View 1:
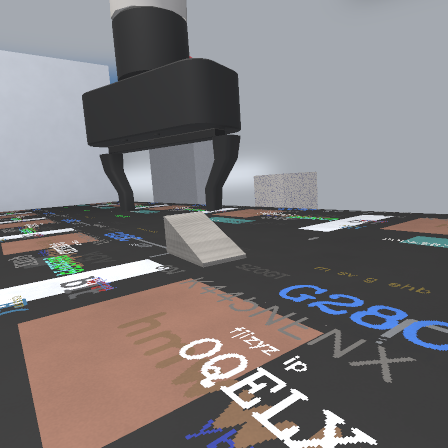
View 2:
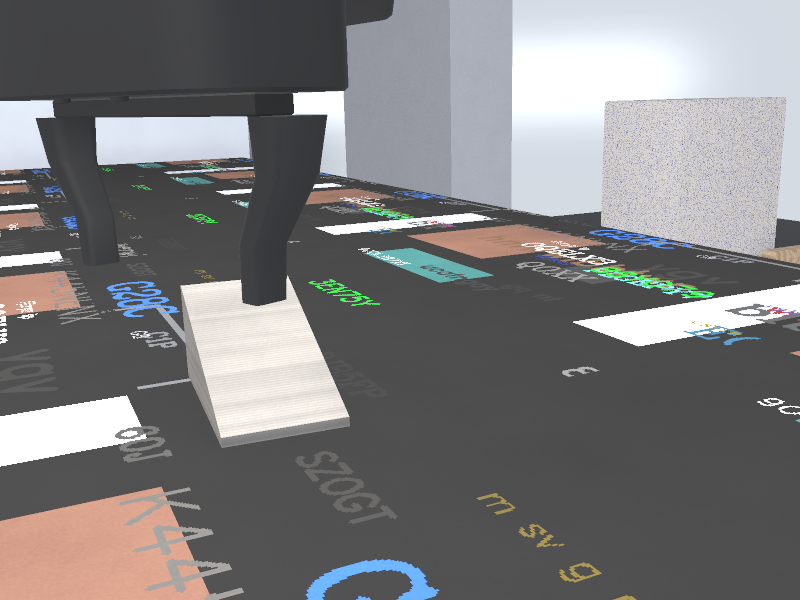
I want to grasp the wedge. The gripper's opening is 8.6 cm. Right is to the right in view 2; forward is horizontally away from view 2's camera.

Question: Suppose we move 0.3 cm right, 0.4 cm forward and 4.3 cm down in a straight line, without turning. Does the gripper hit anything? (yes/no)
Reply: yes
